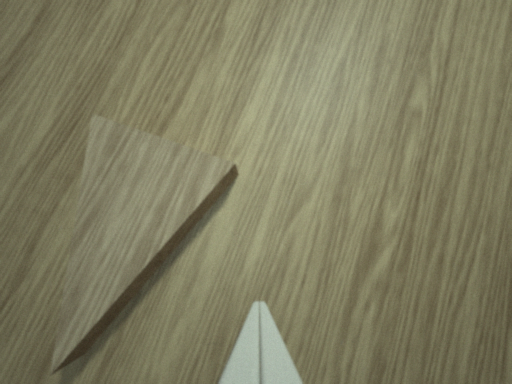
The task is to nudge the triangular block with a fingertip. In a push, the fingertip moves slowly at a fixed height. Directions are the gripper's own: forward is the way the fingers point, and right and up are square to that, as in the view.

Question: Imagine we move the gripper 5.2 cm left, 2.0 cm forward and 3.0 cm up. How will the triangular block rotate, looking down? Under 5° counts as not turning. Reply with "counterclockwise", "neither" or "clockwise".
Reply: neither
